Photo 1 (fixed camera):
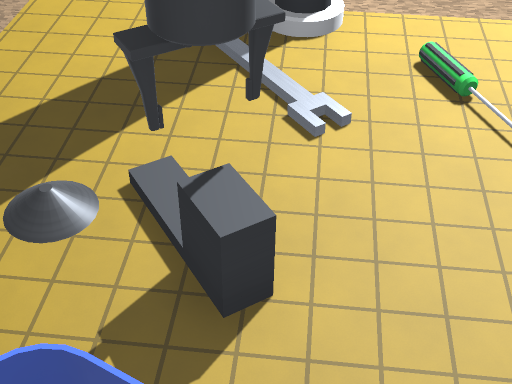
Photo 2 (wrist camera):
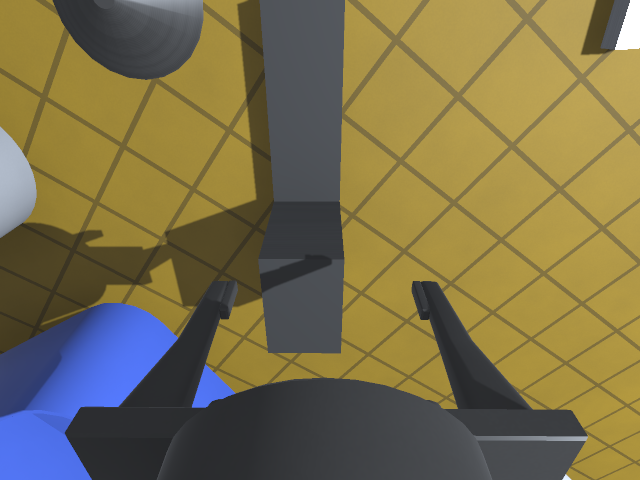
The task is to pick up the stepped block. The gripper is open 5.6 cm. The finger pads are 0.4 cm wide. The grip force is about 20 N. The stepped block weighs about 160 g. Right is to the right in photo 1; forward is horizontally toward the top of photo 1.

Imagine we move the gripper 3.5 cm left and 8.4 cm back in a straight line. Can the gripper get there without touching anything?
Yes
